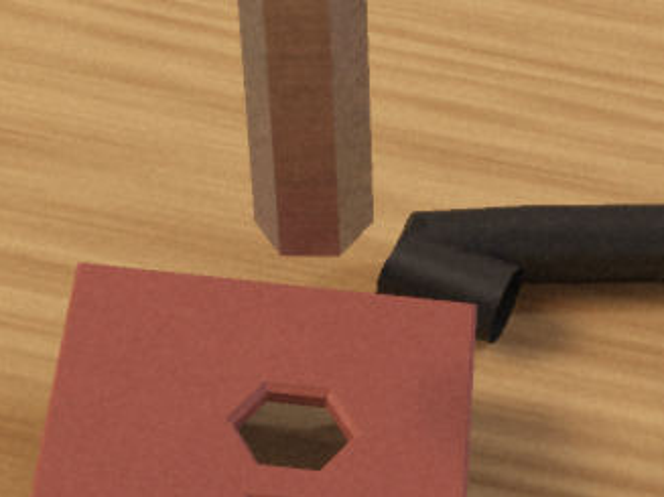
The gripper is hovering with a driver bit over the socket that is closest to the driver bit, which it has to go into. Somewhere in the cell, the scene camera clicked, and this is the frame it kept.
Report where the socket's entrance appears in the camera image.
(294,425)
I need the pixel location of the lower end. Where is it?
(314,226)
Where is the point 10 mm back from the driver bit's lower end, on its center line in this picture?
(308,119)
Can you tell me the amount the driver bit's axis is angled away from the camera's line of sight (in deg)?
49
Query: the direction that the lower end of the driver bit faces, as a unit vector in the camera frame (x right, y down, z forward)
[0.10, 0.66, 0.75]
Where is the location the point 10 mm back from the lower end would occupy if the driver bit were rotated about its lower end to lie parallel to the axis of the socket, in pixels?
(326,118)
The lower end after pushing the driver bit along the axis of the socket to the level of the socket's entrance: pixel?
(295,390)
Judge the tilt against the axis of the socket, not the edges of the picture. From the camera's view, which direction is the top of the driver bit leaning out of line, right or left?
Left
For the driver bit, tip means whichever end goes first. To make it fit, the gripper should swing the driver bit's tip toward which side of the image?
Left
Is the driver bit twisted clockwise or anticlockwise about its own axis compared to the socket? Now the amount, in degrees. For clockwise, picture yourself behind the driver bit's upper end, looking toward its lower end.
0°
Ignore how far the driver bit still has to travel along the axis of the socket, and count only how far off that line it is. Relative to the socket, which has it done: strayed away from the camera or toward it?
away
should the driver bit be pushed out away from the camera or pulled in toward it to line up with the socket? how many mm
pulled in toward the camera, 3.9 mm
